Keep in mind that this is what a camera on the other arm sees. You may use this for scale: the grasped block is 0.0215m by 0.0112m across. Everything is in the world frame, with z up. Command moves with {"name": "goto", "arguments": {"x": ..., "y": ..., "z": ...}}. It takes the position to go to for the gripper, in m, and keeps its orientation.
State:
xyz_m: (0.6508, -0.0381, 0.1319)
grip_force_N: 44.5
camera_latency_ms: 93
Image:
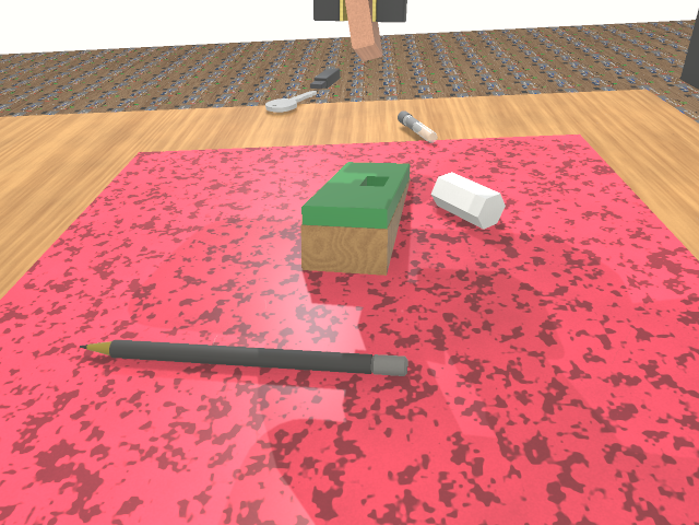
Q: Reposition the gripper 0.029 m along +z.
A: {"name": "goto", "arguments": {"x": 0.6508, "y": -0.0381, "z": 0.1609}}

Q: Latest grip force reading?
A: 44.5 N
